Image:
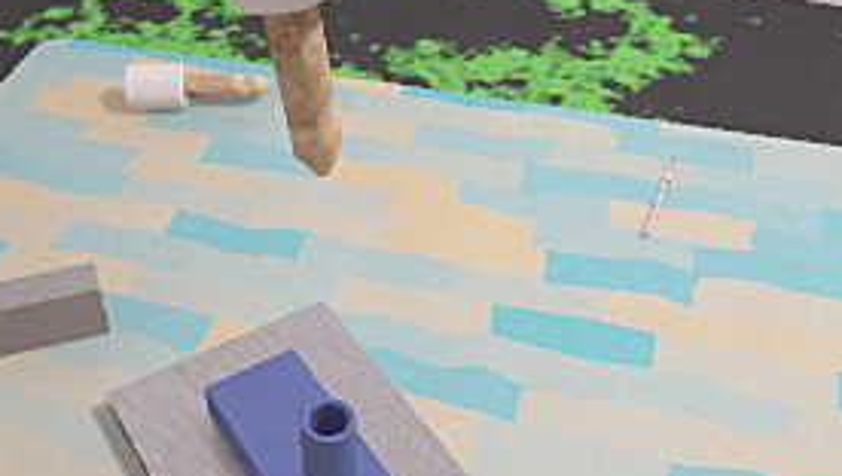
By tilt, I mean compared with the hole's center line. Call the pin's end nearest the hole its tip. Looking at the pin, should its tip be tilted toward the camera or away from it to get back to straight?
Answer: away
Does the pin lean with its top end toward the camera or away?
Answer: away
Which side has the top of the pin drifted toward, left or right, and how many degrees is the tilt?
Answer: Left, 8°
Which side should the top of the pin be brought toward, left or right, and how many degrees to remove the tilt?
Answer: Right, 8°
